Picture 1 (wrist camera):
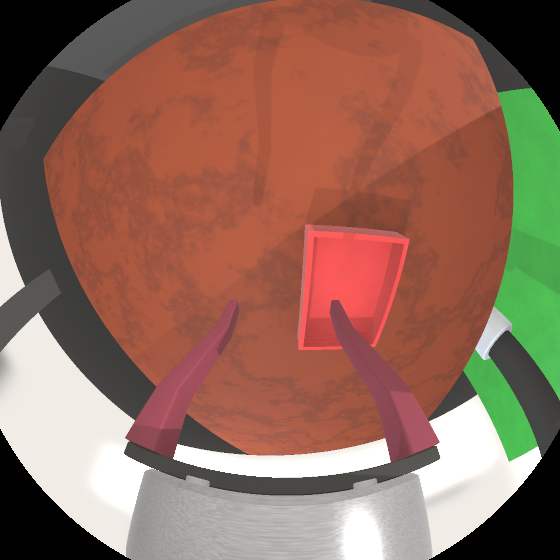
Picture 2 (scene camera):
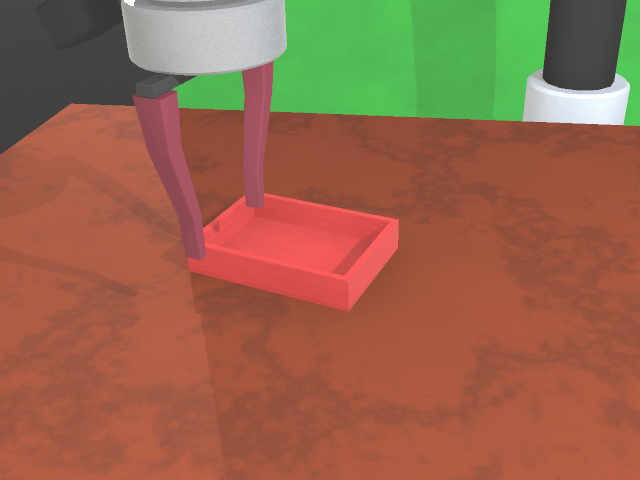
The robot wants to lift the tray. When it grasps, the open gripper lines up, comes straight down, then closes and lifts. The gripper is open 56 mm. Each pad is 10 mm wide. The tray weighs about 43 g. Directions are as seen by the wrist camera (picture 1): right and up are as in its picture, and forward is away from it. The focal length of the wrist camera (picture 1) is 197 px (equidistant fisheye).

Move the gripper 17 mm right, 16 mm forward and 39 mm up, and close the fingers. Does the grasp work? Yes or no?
Yes

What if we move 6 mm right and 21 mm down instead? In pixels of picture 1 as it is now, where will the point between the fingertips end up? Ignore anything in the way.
(294, 340)

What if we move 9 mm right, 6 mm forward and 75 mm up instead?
(297, 192)
